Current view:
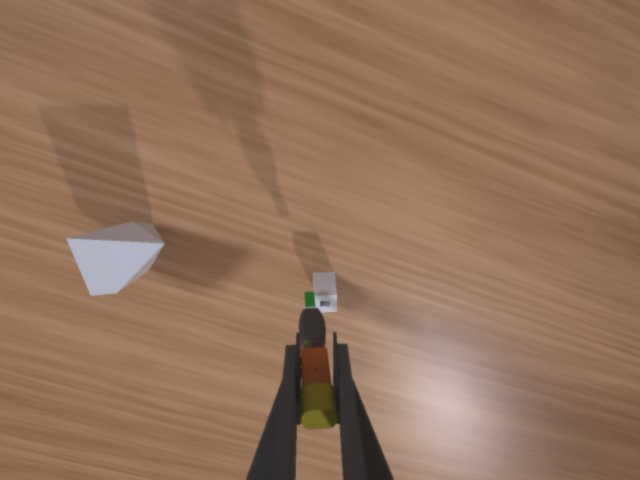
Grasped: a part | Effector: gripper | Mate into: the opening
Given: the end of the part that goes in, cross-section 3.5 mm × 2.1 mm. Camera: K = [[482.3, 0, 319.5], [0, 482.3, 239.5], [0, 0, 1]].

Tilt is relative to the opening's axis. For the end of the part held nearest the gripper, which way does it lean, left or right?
right

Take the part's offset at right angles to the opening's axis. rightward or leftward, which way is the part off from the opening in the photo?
leftward

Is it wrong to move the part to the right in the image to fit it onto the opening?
No

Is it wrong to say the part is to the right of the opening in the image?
Yes

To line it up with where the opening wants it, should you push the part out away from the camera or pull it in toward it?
Push out

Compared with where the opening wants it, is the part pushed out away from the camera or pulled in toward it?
Pulled in

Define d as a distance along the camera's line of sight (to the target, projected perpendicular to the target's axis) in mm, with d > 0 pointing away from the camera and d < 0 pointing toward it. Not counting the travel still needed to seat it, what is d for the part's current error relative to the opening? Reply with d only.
-7.1
